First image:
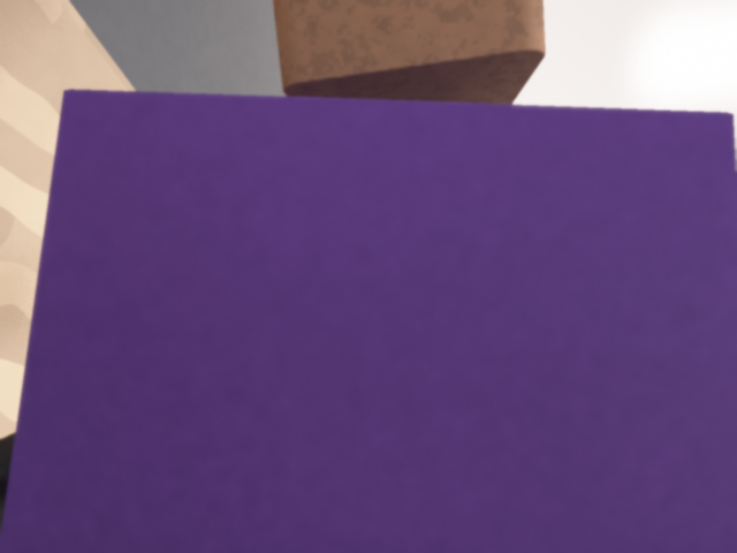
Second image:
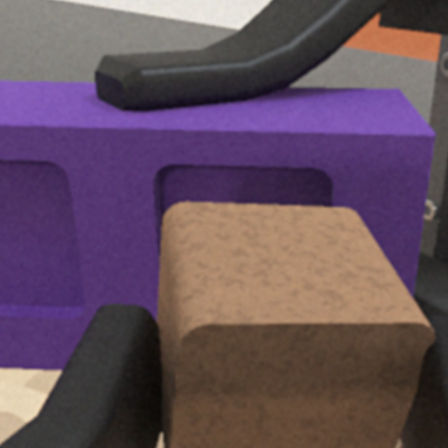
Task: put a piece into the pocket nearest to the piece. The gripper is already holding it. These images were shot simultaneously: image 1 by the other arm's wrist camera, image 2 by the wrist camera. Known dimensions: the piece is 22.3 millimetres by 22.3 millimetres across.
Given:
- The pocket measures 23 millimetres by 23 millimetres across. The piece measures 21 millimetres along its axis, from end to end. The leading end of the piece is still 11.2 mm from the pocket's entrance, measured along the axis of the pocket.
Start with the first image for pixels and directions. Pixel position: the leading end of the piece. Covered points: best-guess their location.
(413, 103)
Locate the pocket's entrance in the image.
(408, 213)
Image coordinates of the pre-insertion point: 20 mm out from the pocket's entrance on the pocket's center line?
(415, 40)
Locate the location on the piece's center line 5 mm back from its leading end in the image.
(409, 54)
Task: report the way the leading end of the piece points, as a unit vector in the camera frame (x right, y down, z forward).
[0.09, 0.99, 0.11]
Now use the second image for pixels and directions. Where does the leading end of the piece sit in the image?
(254, 289)
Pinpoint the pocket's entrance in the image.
(243, 250)
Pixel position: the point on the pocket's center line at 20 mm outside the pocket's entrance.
(228, 326)
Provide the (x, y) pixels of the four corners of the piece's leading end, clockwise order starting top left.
(163, 200), (364, 208), (326, 360), (154, 364)
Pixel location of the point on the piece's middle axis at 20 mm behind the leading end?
(293, 412)
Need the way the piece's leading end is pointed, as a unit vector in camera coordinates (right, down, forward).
[-0.18, -0.57, 0.80]
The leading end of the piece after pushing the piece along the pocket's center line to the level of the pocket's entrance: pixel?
(259, 251)
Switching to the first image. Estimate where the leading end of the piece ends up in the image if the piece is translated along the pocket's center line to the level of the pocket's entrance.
(408, 207)
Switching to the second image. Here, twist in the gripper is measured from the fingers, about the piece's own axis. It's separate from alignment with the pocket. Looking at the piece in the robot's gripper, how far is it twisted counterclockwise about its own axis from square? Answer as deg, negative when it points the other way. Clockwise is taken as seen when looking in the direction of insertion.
-7.6
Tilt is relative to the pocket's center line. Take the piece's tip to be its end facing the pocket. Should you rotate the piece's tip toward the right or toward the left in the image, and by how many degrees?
Toward the right, 14.6°
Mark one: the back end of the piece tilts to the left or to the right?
right
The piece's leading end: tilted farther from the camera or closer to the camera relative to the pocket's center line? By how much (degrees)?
Closer, 6.0°
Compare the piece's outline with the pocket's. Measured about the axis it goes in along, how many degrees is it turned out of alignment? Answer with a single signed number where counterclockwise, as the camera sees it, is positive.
-6.6 degrees
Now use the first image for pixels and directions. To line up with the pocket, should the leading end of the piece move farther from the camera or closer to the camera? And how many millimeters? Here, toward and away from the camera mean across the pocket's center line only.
Farther, 2 mm
